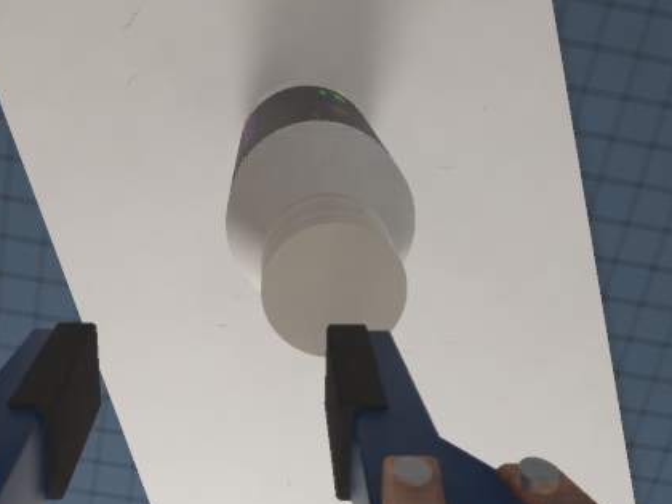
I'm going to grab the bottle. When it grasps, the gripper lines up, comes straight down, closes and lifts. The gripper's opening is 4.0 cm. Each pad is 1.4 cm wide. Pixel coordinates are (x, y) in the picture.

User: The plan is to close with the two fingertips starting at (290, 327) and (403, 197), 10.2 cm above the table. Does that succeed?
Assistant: Yes
